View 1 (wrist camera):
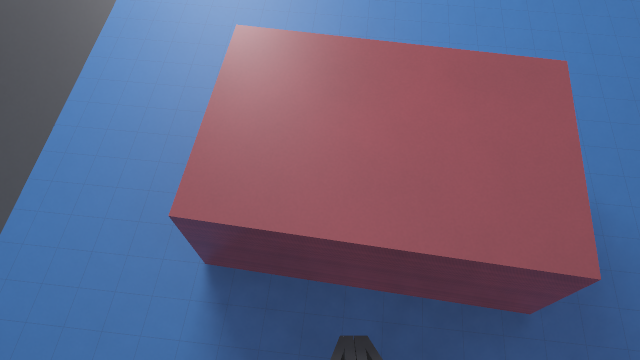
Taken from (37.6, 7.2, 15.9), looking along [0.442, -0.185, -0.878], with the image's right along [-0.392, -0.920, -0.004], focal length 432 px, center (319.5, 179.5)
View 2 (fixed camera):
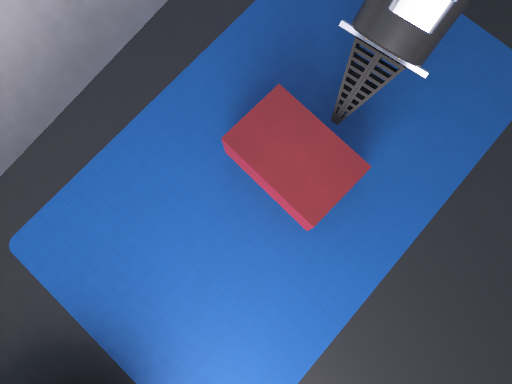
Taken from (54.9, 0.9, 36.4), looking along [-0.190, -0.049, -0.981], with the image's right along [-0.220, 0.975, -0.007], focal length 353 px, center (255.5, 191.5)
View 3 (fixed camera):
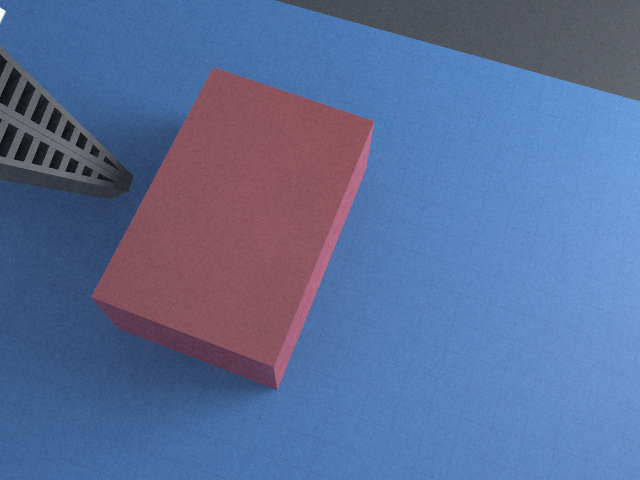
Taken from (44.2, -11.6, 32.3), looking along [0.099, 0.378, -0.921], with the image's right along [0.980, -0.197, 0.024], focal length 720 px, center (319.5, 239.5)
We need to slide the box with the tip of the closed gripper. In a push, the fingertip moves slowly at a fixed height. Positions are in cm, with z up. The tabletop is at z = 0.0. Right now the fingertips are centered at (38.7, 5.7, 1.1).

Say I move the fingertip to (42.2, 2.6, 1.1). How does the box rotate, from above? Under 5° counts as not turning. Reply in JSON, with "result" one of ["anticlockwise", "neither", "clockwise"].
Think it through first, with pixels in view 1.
The push goes from (353, 358) to (388, 227).
In view 1, it goes mostly up.
The center of mass is at (379, 166). Projected to the push's height, it's at (376, 180).
The push's line passes right of the center of mass.
Pushing up, right of the center of mass, turns it counterclockwise.
Answer: {"result": "anticlockwise"}
